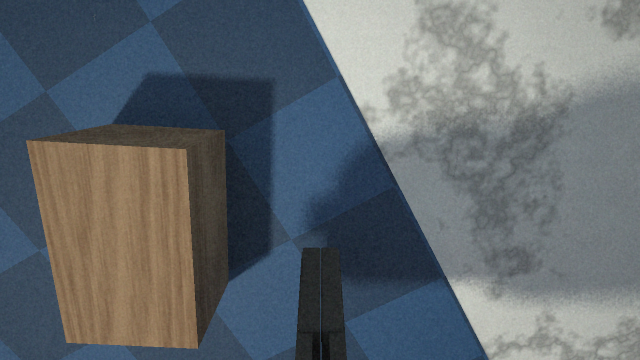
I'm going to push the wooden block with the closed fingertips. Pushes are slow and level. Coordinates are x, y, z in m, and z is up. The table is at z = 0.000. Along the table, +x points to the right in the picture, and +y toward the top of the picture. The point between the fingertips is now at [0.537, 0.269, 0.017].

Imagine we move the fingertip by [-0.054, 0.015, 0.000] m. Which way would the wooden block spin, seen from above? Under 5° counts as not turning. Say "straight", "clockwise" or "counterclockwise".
straight

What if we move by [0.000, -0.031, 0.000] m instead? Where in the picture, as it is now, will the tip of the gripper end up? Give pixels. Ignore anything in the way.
[320, 334]

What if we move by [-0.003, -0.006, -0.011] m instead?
[312, 266]
